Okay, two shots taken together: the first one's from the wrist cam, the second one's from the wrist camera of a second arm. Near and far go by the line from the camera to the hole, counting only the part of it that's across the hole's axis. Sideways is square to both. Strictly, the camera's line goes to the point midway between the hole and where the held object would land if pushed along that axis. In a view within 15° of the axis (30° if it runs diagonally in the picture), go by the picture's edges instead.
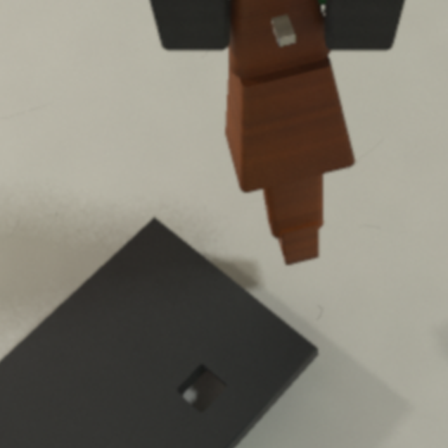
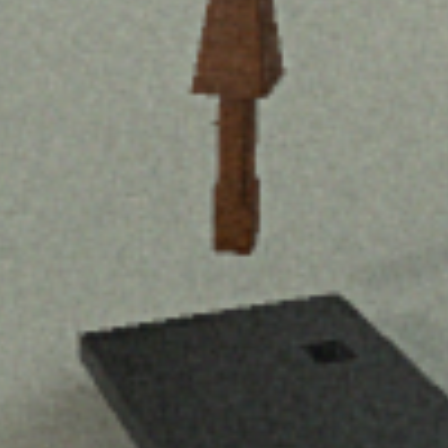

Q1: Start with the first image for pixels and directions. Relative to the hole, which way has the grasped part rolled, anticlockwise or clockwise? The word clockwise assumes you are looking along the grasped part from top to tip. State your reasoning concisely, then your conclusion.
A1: Across its tip, its midline runs from [281, 252] to [315, 243]
Matched to the hole, that would run from [286, 259] to [310, 236]
So it's rolled about 34° clockwise
Answer: Clockwise
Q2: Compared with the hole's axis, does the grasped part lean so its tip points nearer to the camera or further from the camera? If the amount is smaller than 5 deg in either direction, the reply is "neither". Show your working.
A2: If it were straight, the grasped part would be seen about 29° from end-on
It's seen about 30° from end-on
Its top leans 30 - 29 = 1° further from the camera, so its tip points nearer to the camera
Answer: neither
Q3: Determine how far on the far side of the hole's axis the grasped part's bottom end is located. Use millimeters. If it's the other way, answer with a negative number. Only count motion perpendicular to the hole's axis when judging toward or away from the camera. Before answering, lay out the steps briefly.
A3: The first image: tip at [298, 247], hole at [201, 387]
The second image: tip at [235, 247], hole at [329, 351]
Let g be the gap along the axis, d the offset away from the first image's camera, and s the offset to the right in the first image
s ≈ 28.7 mm
In the first image it looks 8.2 mm out along the axis: 0.34 g + 0.87 d - 0.35 s = 8.2
In the second image it looks 18.3 mm out along the axis: 0.89 g + 0.46 s = 18.3
Solving: g = 5.7 mm, d = 18.7 mm
Answer: 18.7
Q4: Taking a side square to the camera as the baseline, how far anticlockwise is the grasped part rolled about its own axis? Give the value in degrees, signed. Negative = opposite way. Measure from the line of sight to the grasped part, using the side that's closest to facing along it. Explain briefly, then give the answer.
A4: Across its tip, its midline runs from [281, 252] to [315, 243]
Square to the camera, that would run from [280, 249] to [316, 246]
So it's rolled about 10° anticlockwise
Answer: 10
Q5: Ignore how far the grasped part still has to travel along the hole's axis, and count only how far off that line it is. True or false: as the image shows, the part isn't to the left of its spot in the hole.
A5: True
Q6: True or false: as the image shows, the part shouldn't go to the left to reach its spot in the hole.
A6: False
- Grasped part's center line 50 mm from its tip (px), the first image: [278, 45]
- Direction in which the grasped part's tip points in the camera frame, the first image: [0.08, 0.41, 0.91]
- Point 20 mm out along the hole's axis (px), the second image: [335, 242]
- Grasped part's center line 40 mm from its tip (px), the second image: [239, 35]
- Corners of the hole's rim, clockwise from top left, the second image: [299, 345], [339, 339], [358, 358], [318, 365]
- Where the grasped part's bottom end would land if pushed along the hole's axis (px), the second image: [235, 276]
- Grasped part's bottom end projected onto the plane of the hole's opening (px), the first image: [300, 260]
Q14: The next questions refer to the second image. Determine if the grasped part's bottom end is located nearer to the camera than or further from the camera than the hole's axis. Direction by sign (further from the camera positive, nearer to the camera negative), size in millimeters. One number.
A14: 29.5
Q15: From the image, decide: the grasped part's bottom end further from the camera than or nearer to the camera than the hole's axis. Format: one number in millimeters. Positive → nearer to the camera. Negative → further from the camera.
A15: -29.5
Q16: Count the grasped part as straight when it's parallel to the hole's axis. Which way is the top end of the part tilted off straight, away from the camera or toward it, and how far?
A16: Away from the camera, 2 degrees
